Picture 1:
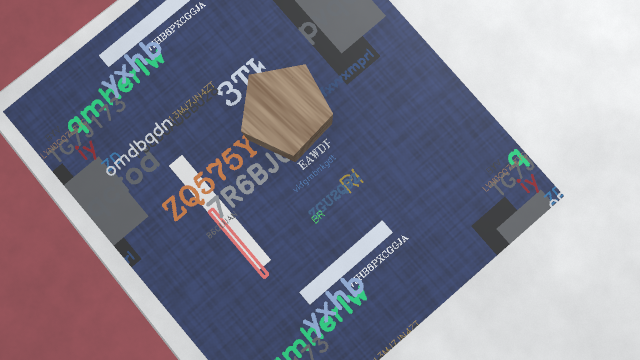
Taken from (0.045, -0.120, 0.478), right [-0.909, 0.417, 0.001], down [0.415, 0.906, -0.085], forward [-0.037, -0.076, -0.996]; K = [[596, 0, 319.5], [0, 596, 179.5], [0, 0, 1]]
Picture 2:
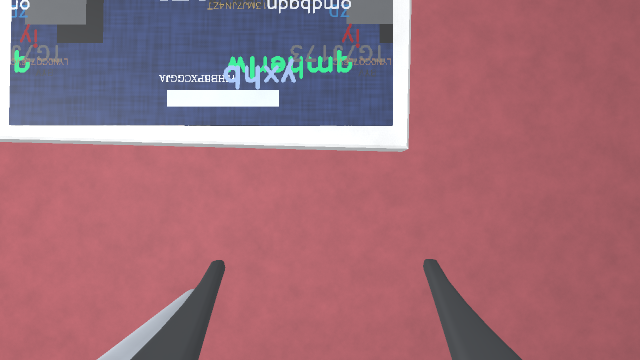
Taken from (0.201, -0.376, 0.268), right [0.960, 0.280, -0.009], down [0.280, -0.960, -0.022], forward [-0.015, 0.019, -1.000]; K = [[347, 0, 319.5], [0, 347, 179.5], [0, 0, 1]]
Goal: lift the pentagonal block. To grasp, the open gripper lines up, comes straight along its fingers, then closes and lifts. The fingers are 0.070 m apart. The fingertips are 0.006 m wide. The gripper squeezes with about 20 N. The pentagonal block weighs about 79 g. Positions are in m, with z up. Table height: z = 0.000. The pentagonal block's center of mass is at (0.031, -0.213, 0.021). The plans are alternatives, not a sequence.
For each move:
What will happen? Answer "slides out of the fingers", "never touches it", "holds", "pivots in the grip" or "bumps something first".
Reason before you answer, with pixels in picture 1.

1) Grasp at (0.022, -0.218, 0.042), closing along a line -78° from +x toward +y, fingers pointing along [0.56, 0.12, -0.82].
Open fingertips: (265, 59) and (321, 133)
Their height above the table: 0.042 m
Way in: clear.
The fingers overlap it by 0.001 m from their tips.
They meet a corner or a slope.
That's too steep for friction to hold.
Answer: slides out of the fingers

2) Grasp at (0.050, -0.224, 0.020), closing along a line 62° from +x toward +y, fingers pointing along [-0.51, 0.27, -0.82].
Open fingertips: (255, 154) and (261, 66)
Their height above the table: 0.020 m
Way in: clear.
The fingers overlap it by 0.020 m from their tips.
Width at the pads: 0.048 m
Once gripped, the pads press on it about 20° from head-on.
Weight: about 79 g
Center of mass: (285, 113)
The pads can hold that.
Answer: holds

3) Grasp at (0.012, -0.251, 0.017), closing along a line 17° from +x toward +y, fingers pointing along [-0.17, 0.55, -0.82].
Open fingertips: (254, 90) and (321, 33)
Their height above the table: 0.017 m
Way in: a finger hits the pentagonal block at (250, 85).
Answer: bumps something first

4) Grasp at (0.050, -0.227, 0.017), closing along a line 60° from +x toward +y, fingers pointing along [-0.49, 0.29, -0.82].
Open fingertips: (252, 152) and (262, 65)
Their height above the table: 0.017 m
Way in: clear.
The fingers overlap it by 0.017 m from their tips.
Width at the pads: 0.047 m
Once gripped, the pads press on it about 20° from head-on.
Weight: about 79 g
Center of mass: (285, 113)
The pads can hold that.
Answer: holds

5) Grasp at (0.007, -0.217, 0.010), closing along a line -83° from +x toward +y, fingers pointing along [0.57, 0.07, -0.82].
Open fingertips: (289, 61) and (334, 135)
Their height above the table: 0.010 m
Way in: clear.
The fingers overlap it by 0.015 m from their tips.
Width at the pads: 0.046 m
Once gripped, the pads press on it about 20° from head-on.
Weight: about 79 g
Center of mass: (285, 113)
The pads can hold that.
Answer: holds
